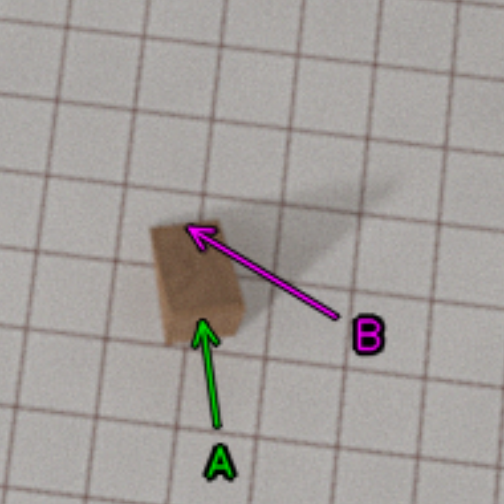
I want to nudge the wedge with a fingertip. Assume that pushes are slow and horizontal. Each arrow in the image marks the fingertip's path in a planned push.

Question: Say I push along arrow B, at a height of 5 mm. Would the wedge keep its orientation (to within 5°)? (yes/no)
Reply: no
